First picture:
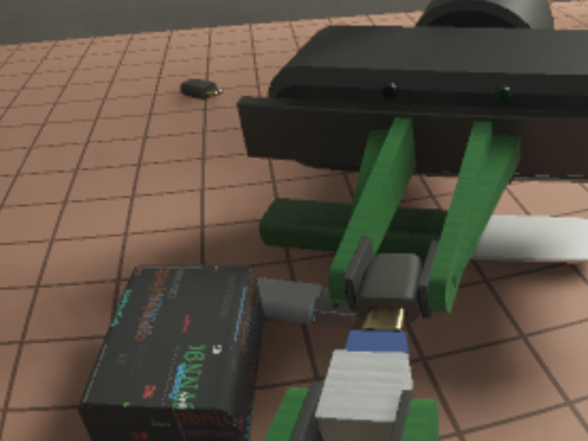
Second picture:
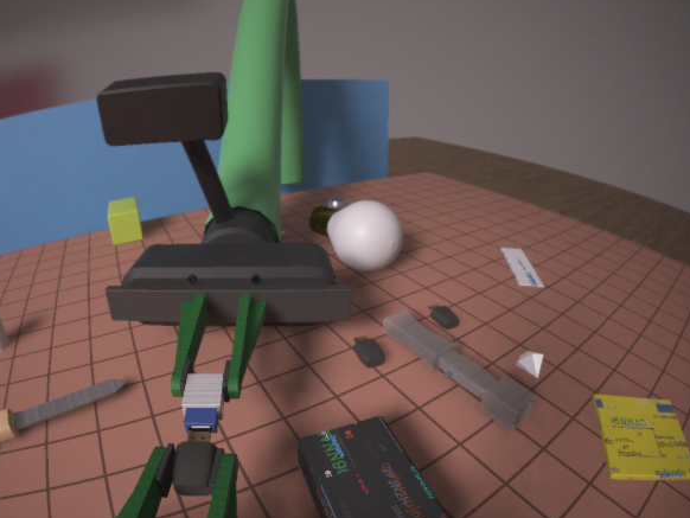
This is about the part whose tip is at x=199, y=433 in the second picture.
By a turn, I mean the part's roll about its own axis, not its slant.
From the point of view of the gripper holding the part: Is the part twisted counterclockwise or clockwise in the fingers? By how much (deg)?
0°
